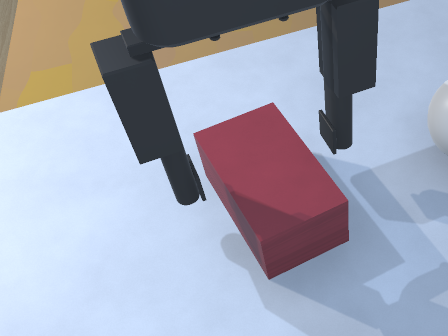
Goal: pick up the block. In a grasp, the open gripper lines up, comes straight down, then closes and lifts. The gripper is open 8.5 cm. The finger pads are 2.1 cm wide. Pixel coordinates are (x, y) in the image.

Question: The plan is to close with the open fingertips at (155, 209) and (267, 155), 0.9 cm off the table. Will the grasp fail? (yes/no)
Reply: yes
